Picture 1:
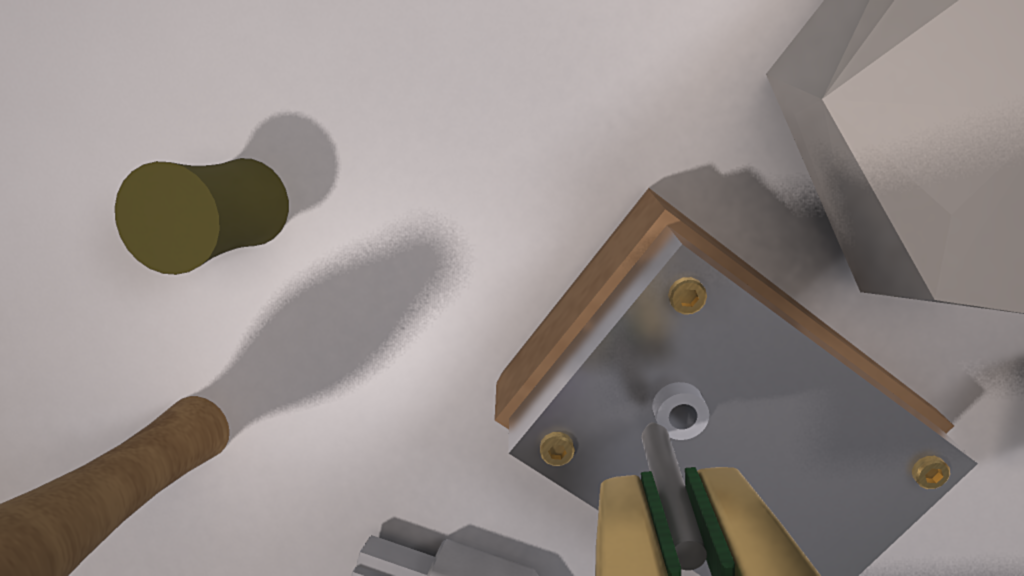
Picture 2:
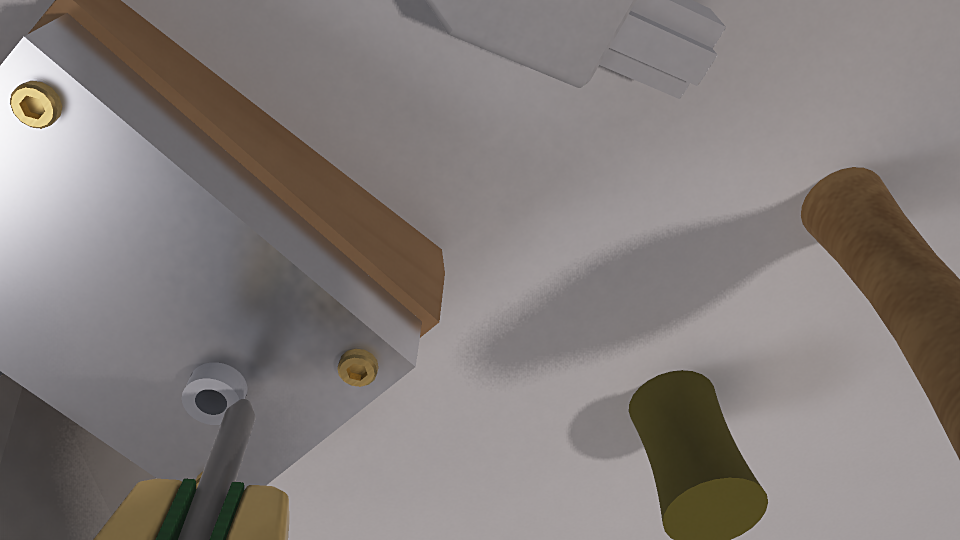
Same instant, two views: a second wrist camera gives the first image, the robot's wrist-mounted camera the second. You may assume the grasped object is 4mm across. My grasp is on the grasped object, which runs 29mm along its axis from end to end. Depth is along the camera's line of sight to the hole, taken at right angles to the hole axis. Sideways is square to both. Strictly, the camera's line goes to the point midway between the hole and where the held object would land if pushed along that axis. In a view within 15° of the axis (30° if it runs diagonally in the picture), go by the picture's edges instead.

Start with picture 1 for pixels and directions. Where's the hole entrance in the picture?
(683, 416)
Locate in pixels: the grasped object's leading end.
(652, 428)
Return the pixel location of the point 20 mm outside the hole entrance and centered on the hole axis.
(717, 494)
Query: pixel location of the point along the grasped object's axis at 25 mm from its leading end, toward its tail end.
(682, 532)
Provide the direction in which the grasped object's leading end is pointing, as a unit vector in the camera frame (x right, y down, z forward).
[0.04, -0.32, 0.95]
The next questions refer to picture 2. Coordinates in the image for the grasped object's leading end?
(244, 404)
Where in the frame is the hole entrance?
(211, 402)
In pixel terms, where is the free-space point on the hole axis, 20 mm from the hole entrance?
(161, 509)
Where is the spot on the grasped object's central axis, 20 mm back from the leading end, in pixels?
(205, 515)
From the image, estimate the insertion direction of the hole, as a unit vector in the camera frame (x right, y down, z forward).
[0.02, -0.48, 0.88]
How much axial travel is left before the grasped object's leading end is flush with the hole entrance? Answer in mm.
1.1 mm
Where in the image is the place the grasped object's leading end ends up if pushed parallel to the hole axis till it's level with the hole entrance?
(246, 399)
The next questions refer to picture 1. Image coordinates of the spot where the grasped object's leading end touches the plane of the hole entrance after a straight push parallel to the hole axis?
(651, 424)
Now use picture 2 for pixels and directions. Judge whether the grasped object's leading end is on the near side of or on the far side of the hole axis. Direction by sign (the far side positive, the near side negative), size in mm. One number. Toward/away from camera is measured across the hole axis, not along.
-2.6
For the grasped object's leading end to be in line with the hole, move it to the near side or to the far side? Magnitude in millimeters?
Far side, 2.6 mm
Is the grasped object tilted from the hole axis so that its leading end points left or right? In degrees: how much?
Left, 2°
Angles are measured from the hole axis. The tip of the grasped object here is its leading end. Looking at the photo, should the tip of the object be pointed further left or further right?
It should be pointed further right.
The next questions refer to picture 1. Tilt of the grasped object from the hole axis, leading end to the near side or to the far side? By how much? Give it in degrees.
Far side, 1°
